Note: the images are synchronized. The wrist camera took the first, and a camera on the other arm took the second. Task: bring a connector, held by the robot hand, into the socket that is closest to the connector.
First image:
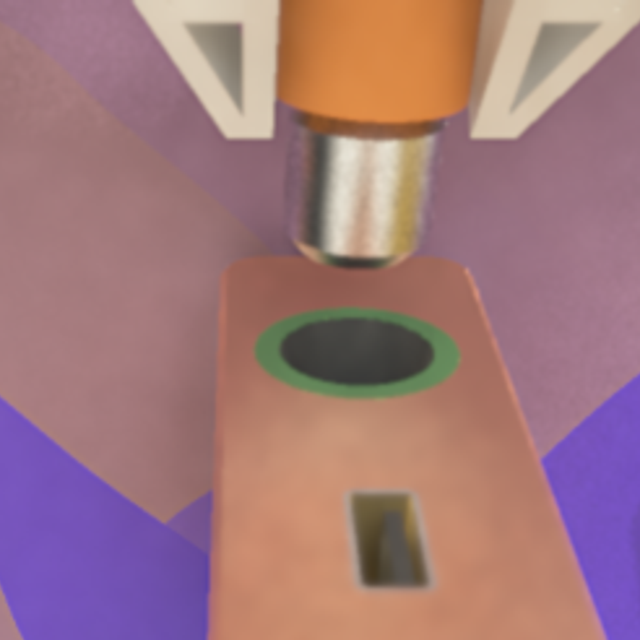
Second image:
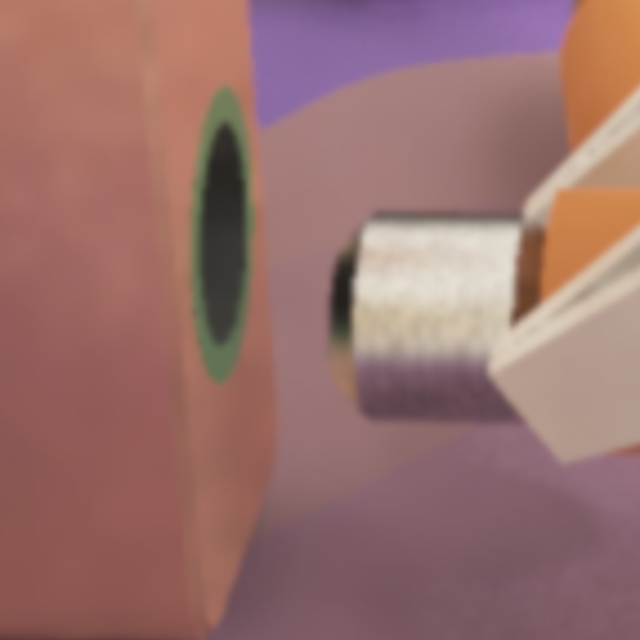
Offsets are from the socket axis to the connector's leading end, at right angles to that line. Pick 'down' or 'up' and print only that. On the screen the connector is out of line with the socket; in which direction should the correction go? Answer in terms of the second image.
up

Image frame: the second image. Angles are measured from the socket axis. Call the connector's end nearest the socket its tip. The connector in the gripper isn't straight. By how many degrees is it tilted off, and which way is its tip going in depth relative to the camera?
2.1°, tip away from the camera

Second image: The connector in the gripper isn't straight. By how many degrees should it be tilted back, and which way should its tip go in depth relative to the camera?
2.1°, tip toward the camera

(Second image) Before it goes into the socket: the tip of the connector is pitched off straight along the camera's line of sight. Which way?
Away from the lens

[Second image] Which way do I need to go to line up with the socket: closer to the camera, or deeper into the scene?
Closer to the camera.

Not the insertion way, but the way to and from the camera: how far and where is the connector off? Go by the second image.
2.9 mm too far from the camera
